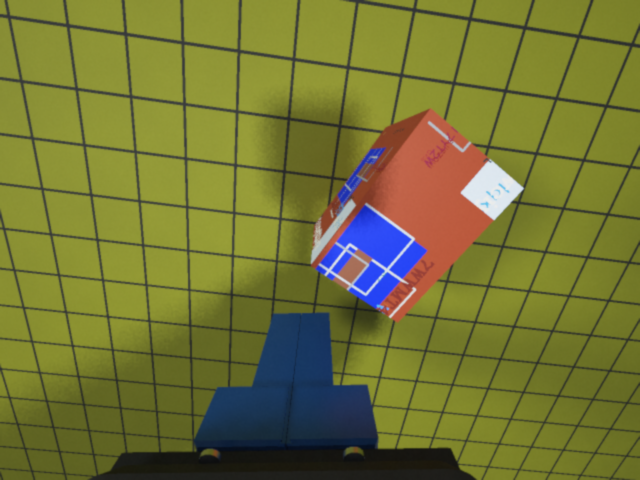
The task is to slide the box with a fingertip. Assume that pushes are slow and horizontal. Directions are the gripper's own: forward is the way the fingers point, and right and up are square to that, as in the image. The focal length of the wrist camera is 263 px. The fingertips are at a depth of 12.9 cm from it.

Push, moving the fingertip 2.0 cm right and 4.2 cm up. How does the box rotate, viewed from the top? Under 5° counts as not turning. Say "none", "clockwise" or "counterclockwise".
clockwise
